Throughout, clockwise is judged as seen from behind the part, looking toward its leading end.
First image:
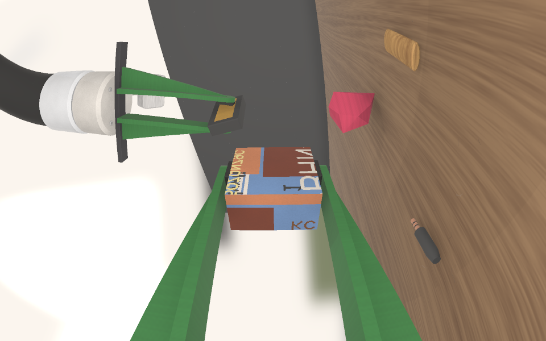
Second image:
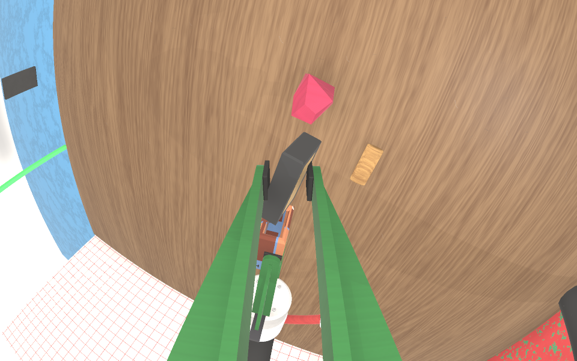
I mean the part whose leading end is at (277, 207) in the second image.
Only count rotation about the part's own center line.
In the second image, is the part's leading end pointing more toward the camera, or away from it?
away
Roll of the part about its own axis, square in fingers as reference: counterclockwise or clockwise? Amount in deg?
24 degrees clockwise
